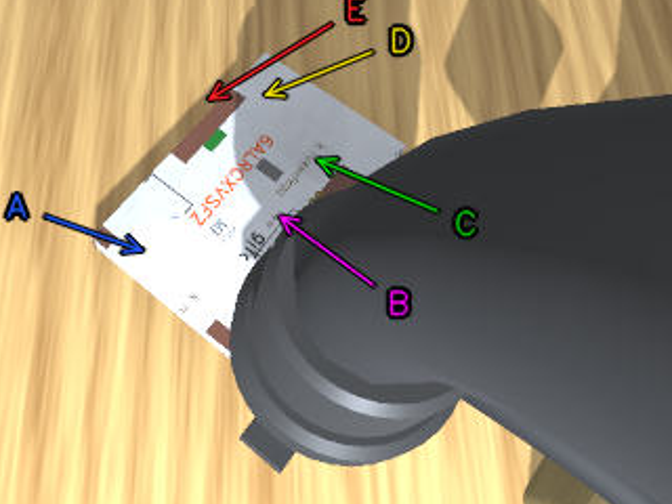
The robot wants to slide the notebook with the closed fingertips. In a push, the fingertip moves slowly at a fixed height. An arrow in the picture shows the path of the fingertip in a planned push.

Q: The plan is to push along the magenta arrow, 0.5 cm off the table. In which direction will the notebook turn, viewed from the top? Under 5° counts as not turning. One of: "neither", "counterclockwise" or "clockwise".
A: neither

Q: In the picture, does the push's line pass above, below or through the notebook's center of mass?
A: Through it

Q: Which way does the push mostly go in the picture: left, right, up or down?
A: left

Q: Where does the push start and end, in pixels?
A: From (373, 285) to (281, 217)
